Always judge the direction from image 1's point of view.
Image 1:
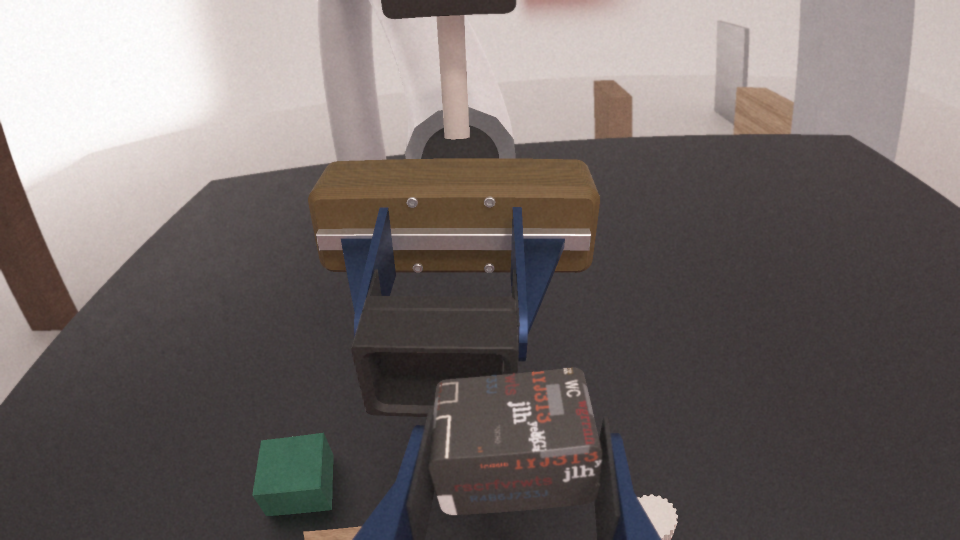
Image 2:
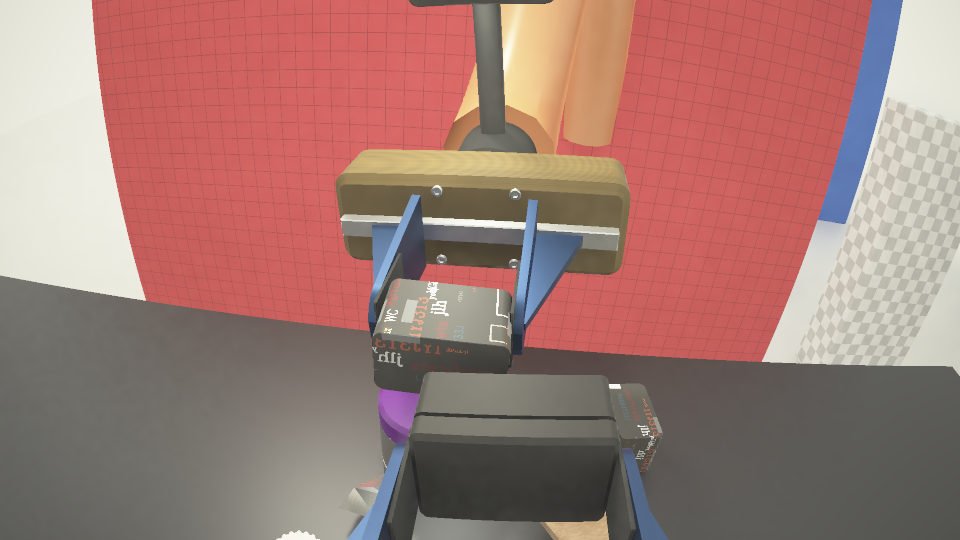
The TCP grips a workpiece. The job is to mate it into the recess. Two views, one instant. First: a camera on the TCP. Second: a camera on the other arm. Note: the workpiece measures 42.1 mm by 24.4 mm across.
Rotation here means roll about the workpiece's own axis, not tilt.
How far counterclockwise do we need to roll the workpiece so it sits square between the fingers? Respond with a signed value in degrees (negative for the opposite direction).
-6

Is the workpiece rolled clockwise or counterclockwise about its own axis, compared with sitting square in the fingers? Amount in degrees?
Counterclockwise, 6 deg
